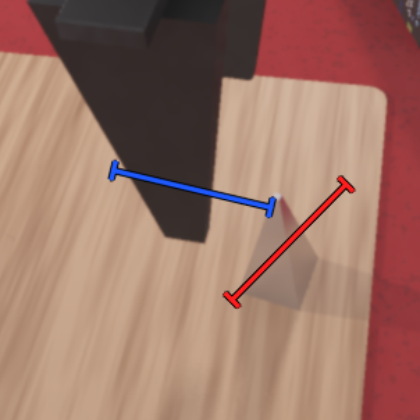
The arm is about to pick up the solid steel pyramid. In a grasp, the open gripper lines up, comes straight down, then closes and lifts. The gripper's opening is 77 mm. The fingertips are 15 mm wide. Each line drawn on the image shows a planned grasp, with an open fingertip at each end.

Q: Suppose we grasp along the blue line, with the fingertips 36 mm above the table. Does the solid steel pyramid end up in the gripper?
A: No
